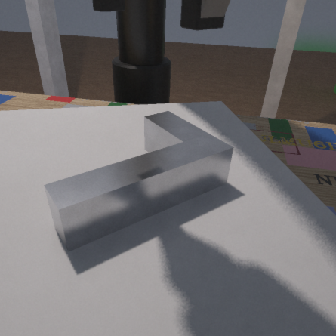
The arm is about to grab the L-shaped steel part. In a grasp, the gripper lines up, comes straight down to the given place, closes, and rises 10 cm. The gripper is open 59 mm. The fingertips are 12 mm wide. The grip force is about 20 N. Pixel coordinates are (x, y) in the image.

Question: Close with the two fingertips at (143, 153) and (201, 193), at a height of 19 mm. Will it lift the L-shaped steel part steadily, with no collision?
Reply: Yes.
